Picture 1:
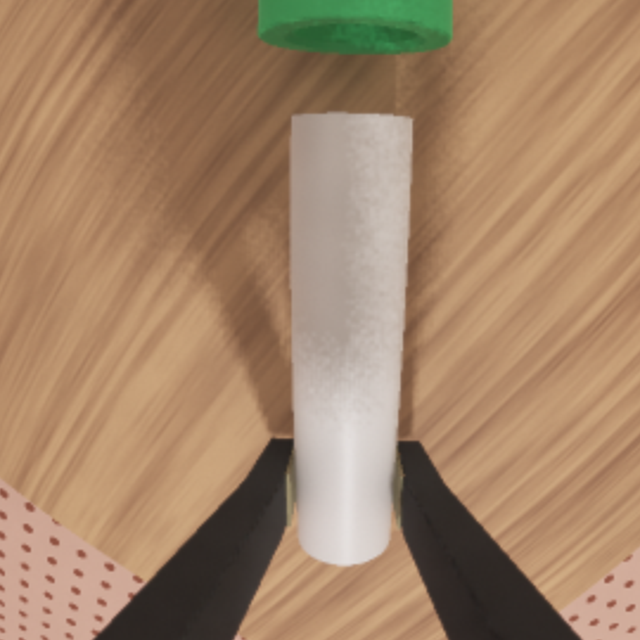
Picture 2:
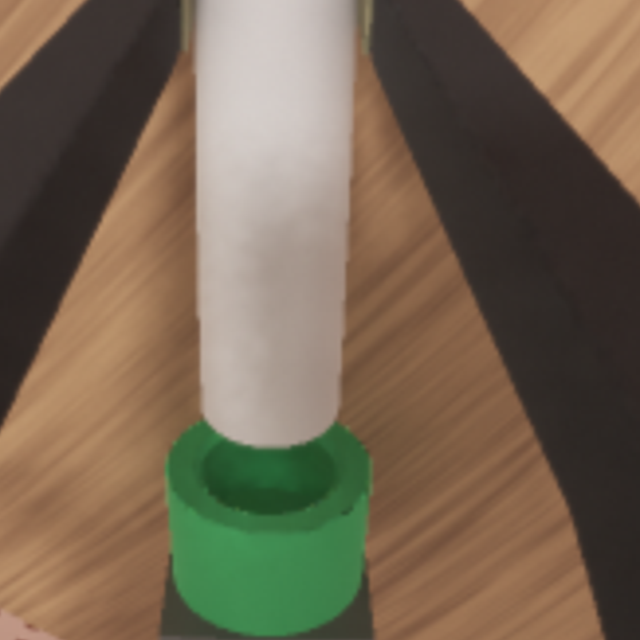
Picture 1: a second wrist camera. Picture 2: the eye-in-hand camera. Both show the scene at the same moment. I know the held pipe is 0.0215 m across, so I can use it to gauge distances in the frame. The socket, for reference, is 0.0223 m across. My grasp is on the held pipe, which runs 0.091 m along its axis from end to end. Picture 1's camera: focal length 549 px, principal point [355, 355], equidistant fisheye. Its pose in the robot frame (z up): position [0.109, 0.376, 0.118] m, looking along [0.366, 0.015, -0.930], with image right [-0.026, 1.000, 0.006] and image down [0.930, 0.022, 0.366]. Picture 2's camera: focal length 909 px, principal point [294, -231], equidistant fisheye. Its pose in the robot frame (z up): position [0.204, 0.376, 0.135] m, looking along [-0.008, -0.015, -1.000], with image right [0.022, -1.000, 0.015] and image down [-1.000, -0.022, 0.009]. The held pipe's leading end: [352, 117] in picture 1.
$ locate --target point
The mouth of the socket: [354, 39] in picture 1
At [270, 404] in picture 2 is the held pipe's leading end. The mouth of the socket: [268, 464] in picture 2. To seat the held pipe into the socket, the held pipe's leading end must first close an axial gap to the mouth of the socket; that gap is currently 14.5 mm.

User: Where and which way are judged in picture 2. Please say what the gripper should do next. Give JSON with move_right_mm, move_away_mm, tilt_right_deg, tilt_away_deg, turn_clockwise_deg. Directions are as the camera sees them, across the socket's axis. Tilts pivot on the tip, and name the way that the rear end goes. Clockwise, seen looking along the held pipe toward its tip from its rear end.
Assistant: {"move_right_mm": -0.1, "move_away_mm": -0.1, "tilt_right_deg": 0, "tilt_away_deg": 0, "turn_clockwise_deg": 0}
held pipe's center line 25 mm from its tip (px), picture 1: [349, 253]
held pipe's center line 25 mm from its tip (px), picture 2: [271, 281]
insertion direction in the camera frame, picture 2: [-0.02, 1.00, 0.01]
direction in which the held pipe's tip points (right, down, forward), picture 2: [-0.02, 1.00, 0.01]
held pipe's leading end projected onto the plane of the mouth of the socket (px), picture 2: [269, 464]
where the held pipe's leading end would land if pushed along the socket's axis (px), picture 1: [354, 39]
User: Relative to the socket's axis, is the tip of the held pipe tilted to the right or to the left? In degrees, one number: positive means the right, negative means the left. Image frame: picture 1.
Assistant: -0.1
